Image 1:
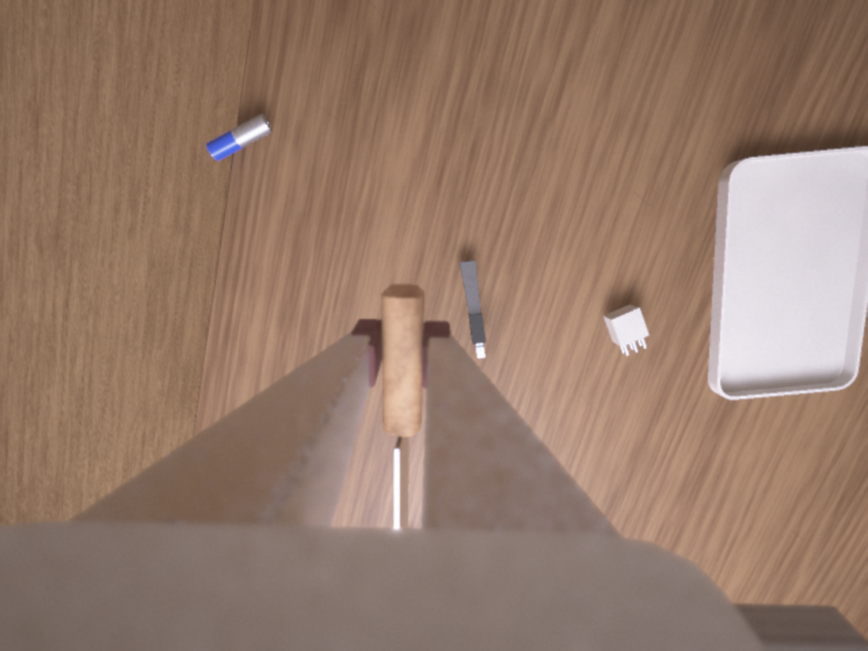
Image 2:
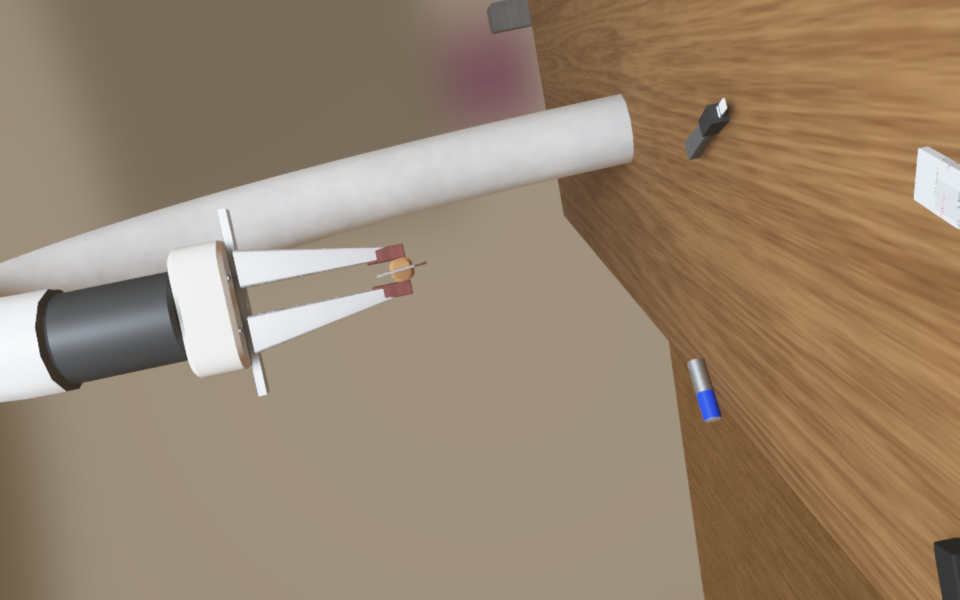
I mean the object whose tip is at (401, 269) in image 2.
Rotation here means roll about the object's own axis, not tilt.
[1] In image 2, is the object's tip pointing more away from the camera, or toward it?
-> Toward
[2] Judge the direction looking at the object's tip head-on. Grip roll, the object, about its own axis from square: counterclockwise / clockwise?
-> Counterclockwise
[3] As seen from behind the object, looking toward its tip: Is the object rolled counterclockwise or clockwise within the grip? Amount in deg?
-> 4.5° clockwise
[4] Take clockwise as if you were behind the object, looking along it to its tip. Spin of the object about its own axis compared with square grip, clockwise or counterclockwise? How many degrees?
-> 4.5° clockwise
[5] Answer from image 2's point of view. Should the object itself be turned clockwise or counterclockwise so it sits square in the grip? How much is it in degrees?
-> 4.5° clockwise
